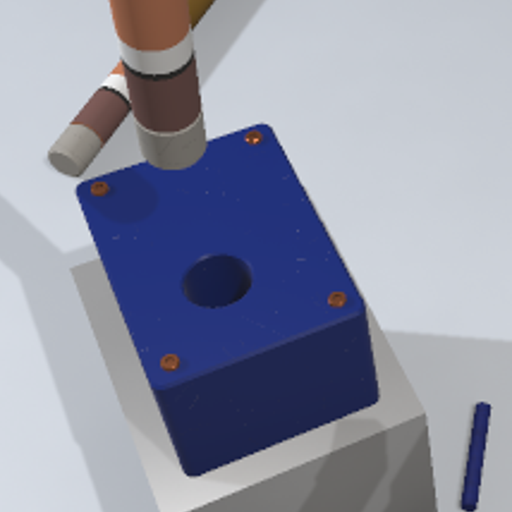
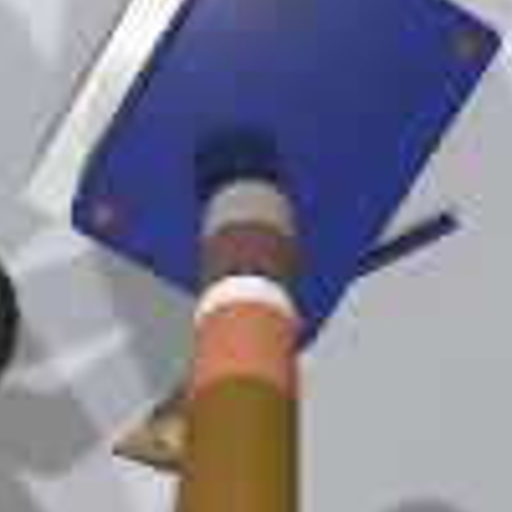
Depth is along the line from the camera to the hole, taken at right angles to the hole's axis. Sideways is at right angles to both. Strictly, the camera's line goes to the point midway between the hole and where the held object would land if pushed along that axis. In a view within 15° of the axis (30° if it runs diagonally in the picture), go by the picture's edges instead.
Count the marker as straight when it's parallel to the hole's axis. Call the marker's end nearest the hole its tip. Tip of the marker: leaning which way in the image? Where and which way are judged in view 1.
Left
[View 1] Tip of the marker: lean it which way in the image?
Right
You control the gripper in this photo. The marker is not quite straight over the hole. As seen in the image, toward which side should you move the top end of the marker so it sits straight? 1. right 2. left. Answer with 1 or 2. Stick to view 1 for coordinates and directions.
2
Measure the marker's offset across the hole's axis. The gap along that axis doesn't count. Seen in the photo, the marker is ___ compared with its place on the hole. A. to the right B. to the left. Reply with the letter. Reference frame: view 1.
B
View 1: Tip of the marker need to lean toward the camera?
Yes
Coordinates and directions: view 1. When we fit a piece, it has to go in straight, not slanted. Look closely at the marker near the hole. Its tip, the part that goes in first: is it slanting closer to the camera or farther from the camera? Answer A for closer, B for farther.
B
